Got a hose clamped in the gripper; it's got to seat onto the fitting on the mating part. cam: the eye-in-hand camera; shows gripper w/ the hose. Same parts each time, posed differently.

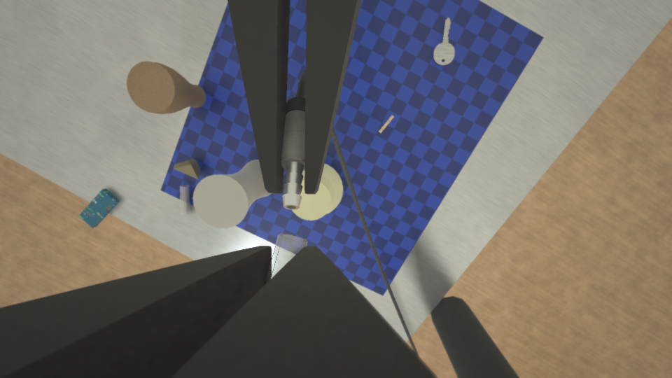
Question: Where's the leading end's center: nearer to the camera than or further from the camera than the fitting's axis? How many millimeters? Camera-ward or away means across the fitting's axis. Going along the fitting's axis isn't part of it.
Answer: Nearer, 0.3 mm
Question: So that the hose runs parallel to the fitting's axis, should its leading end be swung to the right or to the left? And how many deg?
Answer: Left, 10.6°
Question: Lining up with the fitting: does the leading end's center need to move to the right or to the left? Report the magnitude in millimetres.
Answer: Left, 1.8 mm
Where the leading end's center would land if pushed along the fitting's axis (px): (295, 207)
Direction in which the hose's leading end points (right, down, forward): [0.20, -0.90, 0.39]

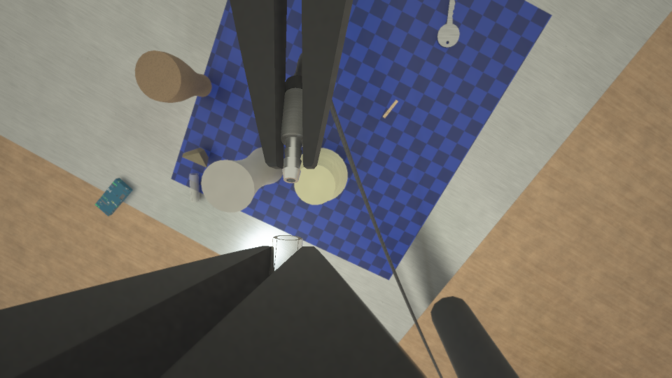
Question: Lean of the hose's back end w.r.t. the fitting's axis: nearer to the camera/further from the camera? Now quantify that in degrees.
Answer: 0.0°
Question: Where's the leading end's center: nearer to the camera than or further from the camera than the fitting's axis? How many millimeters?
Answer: Nearer, 1.9 mm
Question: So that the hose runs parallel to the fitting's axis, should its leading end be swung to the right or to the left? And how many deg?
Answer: 0.0°
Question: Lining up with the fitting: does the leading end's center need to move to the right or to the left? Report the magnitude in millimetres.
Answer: Left, 0.6 mm
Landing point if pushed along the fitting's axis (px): (292, 179)
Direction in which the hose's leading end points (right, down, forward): [0.01, -0.93, 0.36]

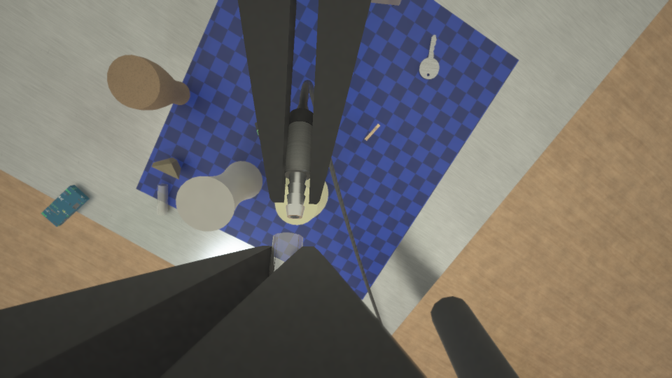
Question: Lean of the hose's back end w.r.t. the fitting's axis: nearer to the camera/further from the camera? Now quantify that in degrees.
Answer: Nearer, 4.7°
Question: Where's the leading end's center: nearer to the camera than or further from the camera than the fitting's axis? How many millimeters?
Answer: Nearer, 2.9 mm
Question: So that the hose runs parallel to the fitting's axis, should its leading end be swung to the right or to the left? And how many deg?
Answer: Left, 0.6°
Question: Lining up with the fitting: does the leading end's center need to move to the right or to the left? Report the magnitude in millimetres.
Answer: Right, 2.1 mm
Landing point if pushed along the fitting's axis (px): (290, 214)
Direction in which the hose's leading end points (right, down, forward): [0.01, -0.88, 0.47]
